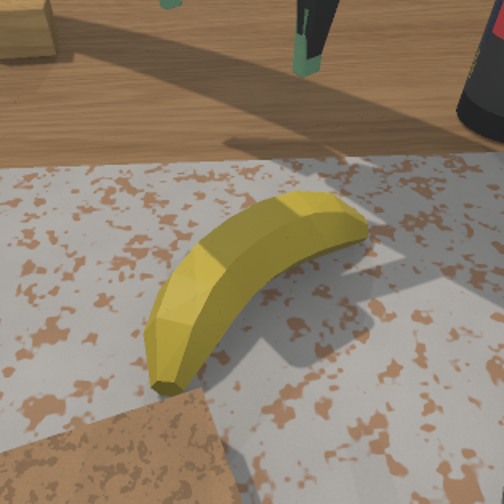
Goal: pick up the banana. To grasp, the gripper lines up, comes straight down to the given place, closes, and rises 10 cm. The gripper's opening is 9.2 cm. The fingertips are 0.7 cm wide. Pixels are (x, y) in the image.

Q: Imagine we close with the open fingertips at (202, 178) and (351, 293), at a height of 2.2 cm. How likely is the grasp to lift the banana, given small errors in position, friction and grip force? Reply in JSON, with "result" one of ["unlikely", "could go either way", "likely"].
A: {"result": "could go either way"}
